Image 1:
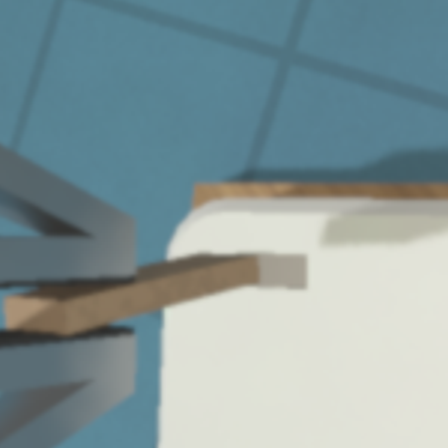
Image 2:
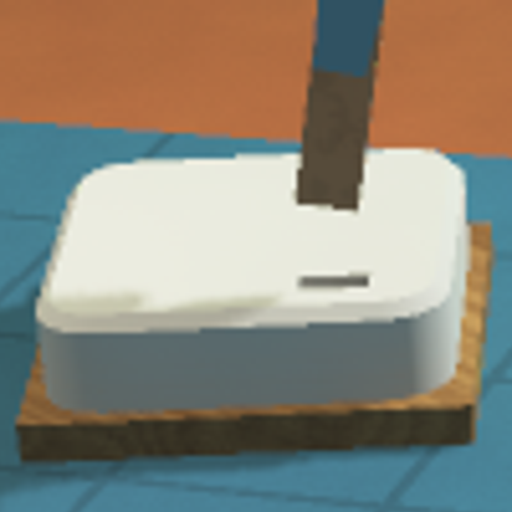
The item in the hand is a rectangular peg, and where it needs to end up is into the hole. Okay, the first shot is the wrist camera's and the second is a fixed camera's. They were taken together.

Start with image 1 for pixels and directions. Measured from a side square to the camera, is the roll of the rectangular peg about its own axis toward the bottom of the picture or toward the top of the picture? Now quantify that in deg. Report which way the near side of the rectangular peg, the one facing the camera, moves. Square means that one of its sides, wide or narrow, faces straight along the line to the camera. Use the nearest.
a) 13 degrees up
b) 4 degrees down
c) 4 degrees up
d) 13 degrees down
d
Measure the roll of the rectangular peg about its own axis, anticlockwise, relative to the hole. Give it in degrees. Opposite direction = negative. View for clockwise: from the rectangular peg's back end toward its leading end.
1
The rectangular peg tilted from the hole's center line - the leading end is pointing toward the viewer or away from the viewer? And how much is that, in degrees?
11 degrees toward
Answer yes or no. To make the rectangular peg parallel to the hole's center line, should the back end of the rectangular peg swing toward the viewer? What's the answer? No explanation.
Yes
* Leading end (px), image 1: [229, 267]
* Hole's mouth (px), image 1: [270, 270]
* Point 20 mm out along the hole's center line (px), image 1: [176, 267]
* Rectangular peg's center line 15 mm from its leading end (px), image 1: [125, 292]
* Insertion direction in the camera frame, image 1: [0.53, 0.08, 0.85]
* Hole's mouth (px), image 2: [333, 282]
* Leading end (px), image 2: [326, 204]
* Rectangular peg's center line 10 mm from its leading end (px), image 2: [337, 117]
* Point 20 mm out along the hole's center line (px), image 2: [318, 116]
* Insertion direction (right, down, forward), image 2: [0.08, 0.80, 0.59]
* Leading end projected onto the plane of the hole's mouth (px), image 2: [333, 282]
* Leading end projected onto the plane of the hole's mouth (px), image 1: [270, 269]
